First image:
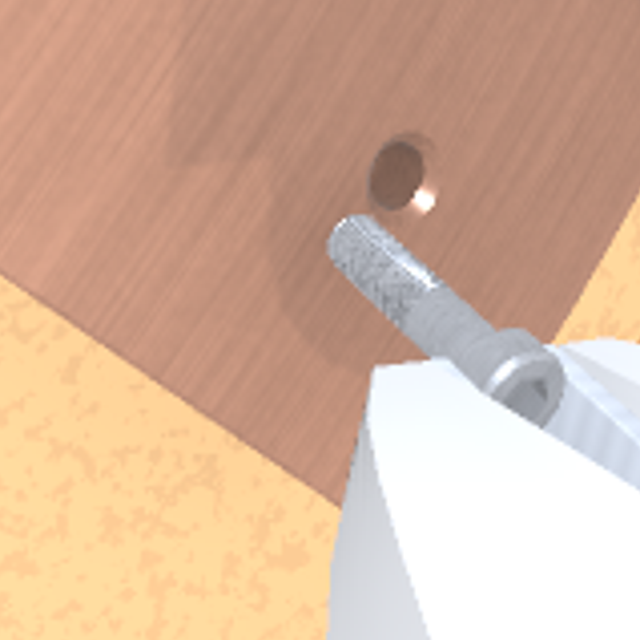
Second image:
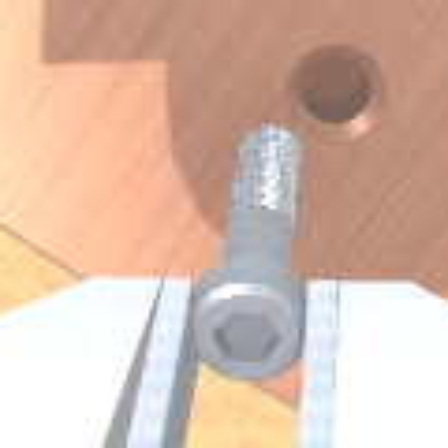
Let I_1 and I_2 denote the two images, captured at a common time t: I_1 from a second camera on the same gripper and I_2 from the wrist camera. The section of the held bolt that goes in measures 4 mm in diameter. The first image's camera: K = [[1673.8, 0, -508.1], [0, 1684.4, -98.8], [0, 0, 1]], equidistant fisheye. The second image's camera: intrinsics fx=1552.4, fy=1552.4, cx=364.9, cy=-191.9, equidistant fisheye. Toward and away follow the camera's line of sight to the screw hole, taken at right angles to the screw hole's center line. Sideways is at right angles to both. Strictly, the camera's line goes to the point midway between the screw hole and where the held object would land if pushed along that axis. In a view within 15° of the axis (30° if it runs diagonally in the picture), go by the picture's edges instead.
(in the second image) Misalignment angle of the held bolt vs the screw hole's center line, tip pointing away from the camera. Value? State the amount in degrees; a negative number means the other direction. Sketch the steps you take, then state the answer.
If it were straight, the held bolt would be seen about 17° from end-on
It's seen about 26° from end-on
Its rear end leans 26 - 17 = 9° away from the camera, so its tip points towards the camera
So: -9
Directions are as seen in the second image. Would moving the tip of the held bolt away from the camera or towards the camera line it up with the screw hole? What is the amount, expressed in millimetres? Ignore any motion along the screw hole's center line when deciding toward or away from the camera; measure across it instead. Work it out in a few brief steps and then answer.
The second image: tip at [270, 150], screw hole at [336, 92]
The first image: tip at [352, 240], screw hole at [404, 179]
Let g be the gap along the axis, d the offset away from the second image's camera, and s the offset to the right in the second image
s ≈ -4.8 mm
In the second image it looks 2.6 mm out along the axis: 0.26 g + 0.96 d + 0.09 s = 2.6
In the first image it looks -1.9 mm out along the axis: 0.62 g + 0.37 d + 0.69 s = -1.9
Solving: g = 0.5 mm, d = 3.0 mm
So: Towards, 3.0 mm
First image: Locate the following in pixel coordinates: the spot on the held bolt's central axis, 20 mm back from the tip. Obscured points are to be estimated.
[503, 383]
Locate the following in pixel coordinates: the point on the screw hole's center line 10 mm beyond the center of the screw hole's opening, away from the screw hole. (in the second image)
[347, 134]
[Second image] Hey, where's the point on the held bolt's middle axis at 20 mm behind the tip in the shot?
[249, 313]
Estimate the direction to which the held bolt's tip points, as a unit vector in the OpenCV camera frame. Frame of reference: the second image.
[0.00, -0.23, 0.97]
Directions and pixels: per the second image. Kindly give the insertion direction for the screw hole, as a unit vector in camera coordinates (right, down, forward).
[-0.08, -0.07, 0.99]
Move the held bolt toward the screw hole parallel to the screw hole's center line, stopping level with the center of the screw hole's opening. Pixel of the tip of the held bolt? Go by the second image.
[270, 148]
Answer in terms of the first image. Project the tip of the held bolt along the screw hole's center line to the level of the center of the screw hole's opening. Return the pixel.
[348, 238]
